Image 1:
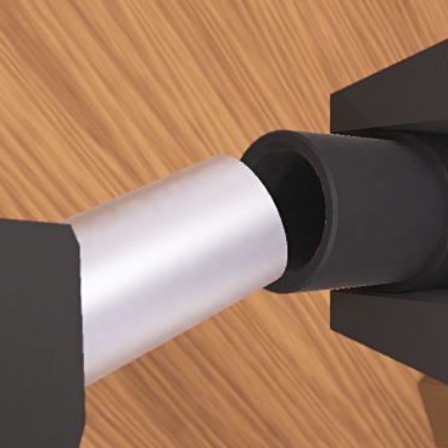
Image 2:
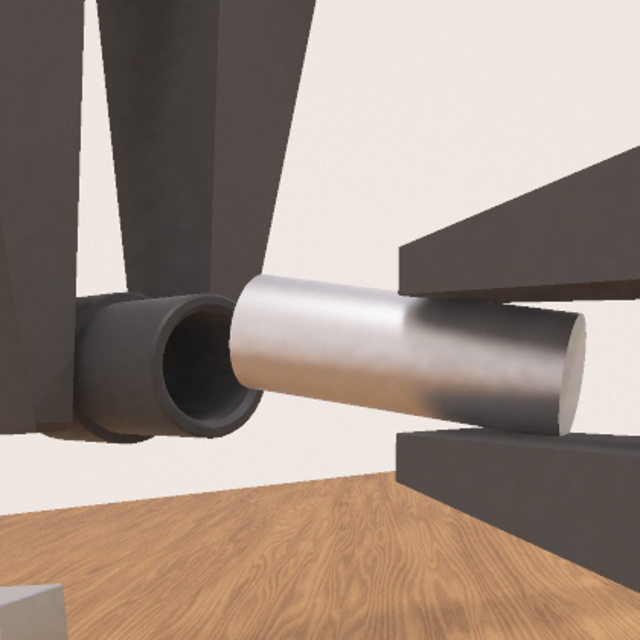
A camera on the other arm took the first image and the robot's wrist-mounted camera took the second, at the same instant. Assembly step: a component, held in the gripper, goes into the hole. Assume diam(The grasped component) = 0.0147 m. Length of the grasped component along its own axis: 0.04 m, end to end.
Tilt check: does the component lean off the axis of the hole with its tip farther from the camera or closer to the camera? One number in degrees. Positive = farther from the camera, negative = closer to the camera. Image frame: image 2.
-23
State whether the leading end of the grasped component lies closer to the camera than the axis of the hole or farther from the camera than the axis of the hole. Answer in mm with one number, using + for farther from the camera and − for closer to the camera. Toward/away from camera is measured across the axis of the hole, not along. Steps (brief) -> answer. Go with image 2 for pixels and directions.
Image 2: tip at [258, 331], hole at [213, 365]
Image 1: tip at [243, 219], hole at [275, 211]
Let g be the gap along the axis, d the offset away from image 2's camera, and s the offset downward in image 2
s ≈ -4.2 mm
In image 2 it looks 5.8 mm out along the axis: 0.6 g + 0.8 d + 0.02 s = 5.8
In image 1 it looks 3.4 mm out along the axis: 0.74 g - 0.04 d + 0.67 s = 3.4
Solving: g = 8.5 mm, d = 1.0 mm
Final answer: 1.0
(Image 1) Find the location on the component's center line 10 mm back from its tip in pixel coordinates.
[162, 258]
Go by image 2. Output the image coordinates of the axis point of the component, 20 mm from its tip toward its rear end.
[405, 352]
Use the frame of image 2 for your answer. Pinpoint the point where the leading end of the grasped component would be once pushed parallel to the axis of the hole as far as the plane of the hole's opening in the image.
[217, 334]
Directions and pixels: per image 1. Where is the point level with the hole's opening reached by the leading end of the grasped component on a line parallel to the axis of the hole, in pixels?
[301, 218]
